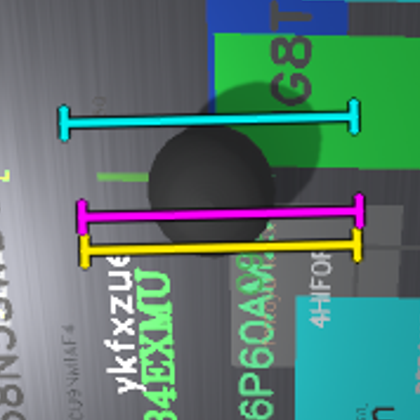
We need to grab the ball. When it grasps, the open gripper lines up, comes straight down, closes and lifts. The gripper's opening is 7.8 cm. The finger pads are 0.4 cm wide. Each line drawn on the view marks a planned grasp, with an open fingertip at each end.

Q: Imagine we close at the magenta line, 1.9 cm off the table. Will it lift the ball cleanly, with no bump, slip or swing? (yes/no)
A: yes
